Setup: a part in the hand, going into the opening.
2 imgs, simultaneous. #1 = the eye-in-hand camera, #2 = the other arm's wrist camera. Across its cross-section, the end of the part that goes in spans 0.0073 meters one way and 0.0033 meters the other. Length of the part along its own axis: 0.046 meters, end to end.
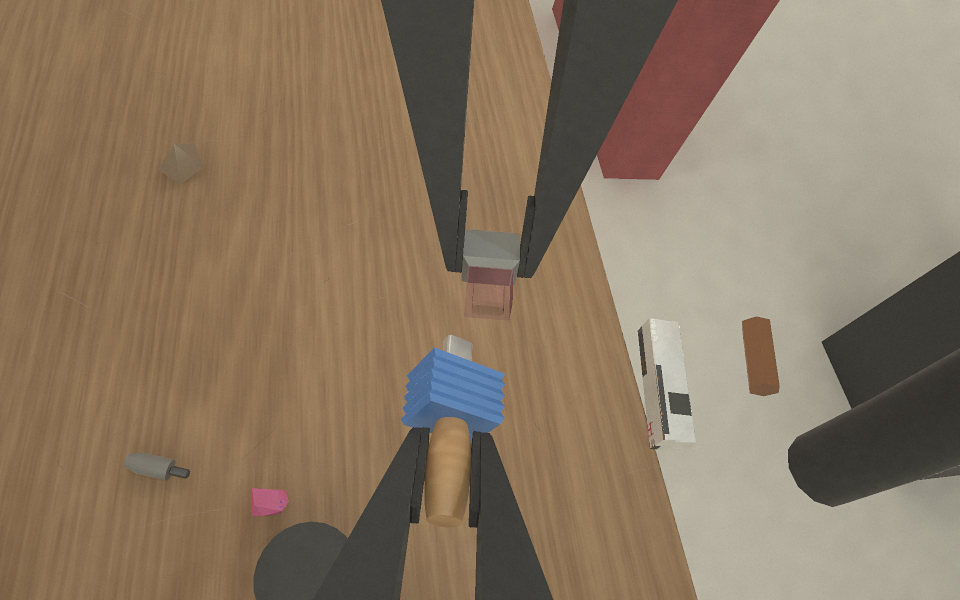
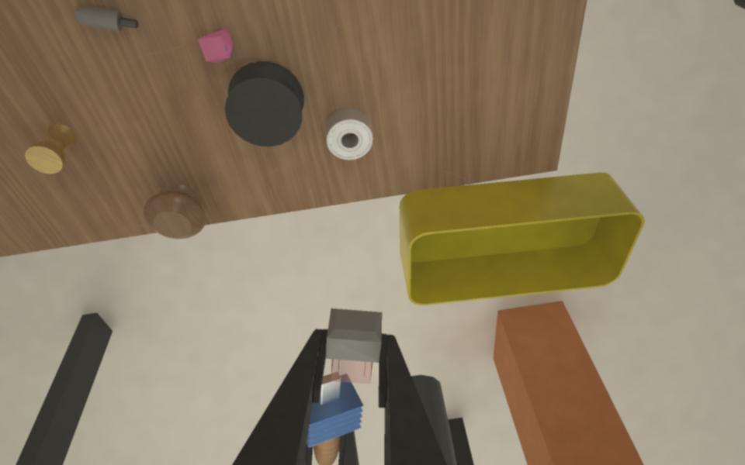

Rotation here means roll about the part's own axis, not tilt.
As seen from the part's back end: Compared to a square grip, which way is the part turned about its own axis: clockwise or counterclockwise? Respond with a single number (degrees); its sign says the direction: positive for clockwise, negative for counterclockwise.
27
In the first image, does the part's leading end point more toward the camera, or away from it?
Away
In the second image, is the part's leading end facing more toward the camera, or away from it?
Toward
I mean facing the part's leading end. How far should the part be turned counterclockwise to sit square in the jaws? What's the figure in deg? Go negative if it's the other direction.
-27
